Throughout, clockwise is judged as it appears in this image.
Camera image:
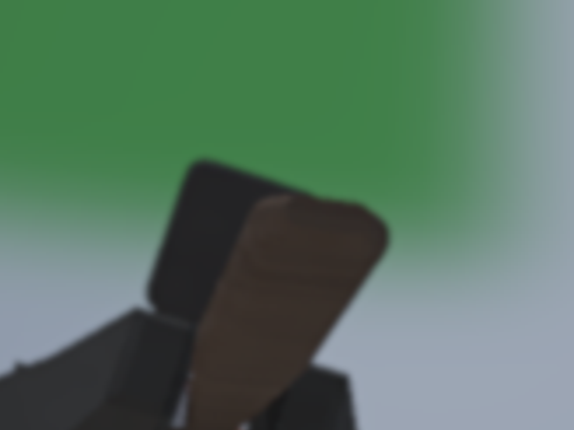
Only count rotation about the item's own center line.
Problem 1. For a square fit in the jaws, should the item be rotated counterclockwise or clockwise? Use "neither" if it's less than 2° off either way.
Clockwise
